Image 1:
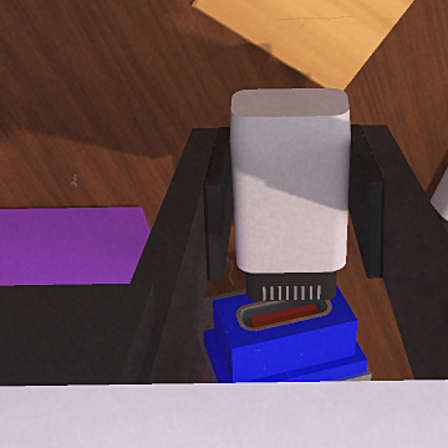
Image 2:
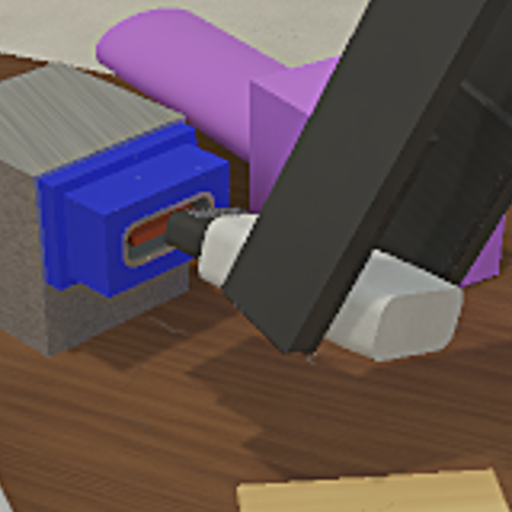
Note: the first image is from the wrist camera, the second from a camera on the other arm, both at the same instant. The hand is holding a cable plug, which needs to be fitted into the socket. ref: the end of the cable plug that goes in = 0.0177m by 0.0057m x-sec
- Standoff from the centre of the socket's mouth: 8.3 mm
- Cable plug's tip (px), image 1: (291, 291)
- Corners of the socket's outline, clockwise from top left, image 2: (126, 230), (210, 193), (210, 227), (127, 265)
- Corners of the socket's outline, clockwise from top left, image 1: (237, 309), (320, 291), (330, 310), (246, 329)
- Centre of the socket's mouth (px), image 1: (284, 310)
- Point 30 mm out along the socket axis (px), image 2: (304, 296)
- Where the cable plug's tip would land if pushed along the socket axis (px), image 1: (290, 322)
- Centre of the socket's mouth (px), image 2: (169, 229)

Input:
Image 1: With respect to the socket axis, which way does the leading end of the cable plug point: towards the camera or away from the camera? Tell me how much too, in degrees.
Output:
0.7° away

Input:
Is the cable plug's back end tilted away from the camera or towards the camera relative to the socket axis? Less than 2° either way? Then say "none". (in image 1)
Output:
none

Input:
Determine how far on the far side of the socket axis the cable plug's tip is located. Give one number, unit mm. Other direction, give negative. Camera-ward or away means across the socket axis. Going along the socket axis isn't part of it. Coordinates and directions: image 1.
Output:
-3.5
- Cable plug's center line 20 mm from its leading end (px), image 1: (290, 210)
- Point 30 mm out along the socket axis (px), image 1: (286, 191)

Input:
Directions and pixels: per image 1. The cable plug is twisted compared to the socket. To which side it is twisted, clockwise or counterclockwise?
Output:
Clockwise

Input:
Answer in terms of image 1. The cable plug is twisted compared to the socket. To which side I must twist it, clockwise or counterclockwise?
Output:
Counterclockwise
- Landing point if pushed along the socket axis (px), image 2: (168, 208)
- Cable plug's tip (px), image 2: (204, 225)

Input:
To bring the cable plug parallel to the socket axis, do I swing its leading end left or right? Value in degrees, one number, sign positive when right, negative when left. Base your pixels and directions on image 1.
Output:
-1.4
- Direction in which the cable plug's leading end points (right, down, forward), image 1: [0.02, 0.83, 0.55]
